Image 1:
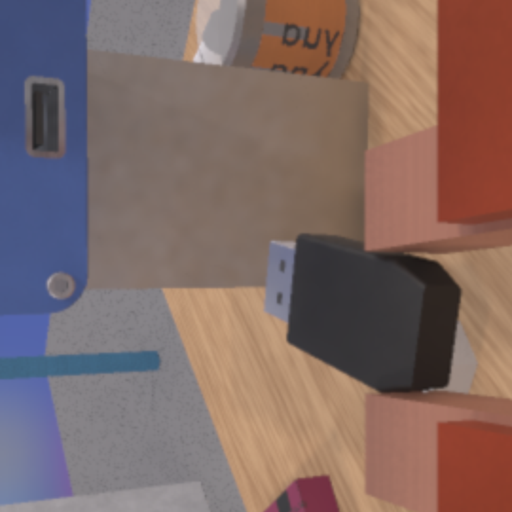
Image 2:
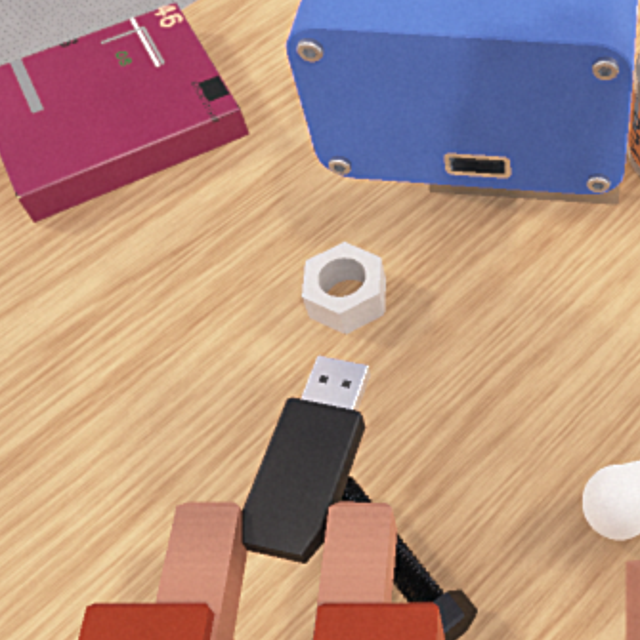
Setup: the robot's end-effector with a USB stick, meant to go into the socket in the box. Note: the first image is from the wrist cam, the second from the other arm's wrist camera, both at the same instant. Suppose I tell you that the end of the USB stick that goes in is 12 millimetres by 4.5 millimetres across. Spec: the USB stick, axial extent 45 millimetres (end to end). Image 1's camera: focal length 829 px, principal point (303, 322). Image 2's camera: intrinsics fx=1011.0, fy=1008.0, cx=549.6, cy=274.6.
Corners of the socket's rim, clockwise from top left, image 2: (449, 156), (505, 160), (505, 174), (450, 170)
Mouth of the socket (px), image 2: (477, 165)
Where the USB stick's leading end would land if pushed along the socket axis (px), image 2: (373, 241)
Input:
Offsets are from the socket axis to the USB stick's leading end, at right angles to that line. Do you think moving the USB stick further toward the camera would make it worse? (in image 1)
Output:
No
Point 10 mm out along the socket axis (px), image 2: (471, 200)
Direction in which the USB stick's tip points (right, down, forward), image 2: [0.21, -0.81, 0.55]
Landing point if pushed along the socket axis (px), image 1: (205, 268)
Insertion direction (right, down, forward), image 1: [-0.45, -0.10, 0.89]
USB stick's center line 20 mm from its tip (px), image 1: (336, 299)
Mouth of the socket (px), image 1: (45, 117)
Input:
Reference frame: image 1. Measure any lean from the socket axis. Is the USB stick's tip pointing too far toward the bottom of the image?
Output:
No
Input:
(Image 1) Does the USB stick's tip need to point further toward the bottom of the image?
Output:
Yes
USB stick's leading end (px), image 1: (278, 276)
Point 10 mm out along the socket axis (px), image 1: (55, 110)
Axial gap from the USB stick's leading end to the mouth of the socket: 35 mm
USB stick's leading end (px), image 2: (344, 364)
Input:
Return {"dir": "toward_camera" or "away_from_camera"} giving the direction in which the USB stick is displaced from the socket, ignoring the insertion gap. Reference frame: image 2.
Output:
{"dir": "away_from_camera"}
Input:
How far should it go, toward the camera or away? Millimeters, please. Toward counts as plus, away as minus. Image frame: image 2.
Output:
+37 mm
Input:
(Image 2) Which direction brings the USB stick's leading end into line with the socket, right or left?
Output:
Right
